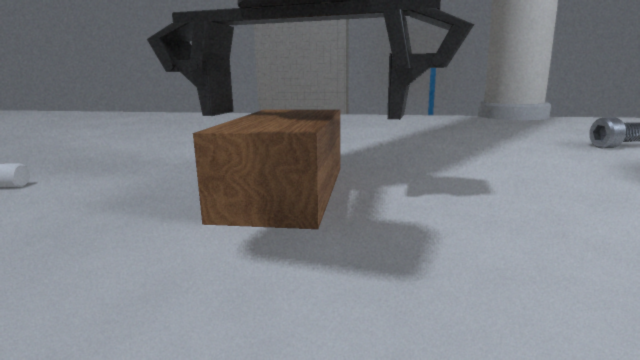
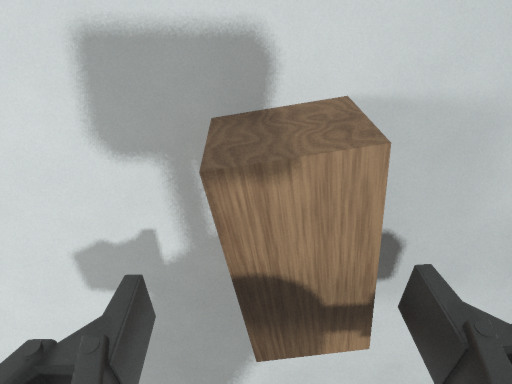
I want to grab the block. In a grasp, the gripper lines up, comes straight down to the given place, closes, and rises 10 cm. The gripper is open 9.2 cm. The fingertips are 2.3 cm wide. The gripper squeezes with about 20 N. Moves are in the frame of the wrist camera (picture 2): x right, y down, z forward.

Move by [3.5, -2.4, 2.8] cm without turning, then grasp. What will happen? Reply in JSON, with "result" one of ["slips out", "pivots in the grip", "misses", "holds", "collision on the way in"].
{"result": "collision on the way in"}

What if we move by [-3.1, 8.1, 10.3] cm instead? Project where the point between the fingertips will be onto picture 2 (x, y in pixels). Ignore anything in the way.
[223, 360]

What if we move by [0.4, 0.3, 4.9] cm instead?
[280, 266]
